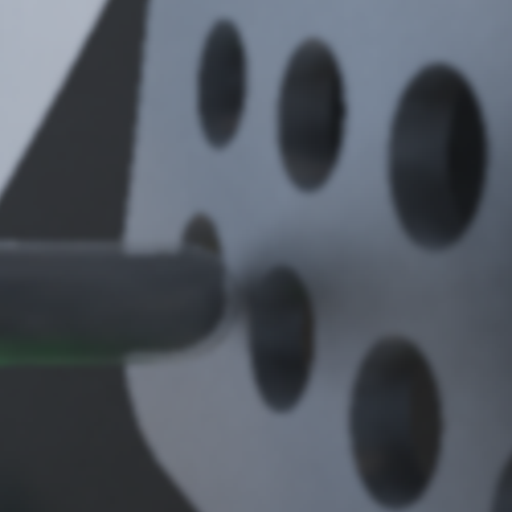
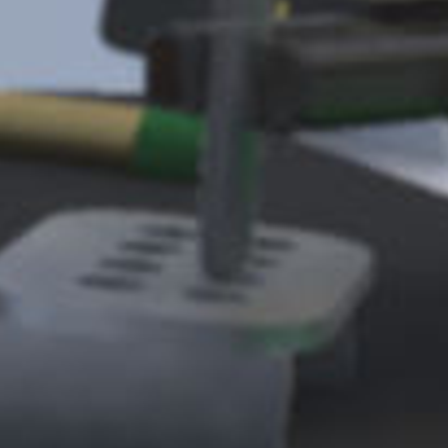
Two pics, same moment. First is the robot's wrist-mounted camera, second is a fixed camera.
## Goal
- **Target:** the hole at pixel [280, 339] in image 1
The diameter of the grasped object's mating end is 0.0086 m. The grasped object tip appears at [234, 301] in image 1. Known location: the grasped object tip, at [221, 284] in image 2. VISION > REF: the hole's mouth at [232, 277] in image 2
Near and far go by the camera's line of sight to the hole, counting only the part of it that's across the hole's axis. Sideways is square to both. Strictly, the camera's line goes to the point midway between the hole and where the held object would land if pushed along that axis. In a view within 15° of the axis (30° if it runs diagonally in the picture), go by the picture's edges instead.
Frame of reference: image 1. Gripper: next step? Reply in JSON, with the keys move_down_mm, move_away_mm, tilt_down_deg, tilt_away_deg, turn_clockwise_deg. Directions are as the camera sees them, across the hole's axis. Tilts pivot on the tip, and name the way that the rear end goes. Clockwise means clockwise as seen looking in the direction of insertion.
{"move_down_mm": 2.9, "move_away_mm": -7.0, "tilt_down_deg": 1, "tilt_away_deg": -3, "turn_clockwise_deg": 0}
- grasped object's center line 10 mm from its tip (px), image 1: [95, 304]
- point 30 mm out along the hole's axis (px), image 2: [250, 72]
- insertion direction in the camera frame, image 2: [-0.08, 0.99, 0.11]
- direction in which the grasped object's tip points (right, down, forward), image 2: [-0.07, 0.98, 0.16]
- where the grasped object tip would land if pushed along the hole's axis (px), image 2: [221, 286]
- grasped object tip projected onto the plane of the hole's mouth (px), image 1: [237, 300]
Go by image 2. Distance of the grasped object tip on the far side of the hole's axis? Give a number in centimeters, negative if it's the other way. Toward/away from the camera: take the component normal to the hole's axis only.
-0.7
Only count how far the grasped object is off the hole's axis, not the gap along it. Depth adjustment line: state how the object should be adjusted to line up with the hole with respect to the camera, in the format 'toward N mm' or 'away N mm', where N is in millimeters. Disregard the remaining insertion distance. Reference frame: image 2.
away 7 mm
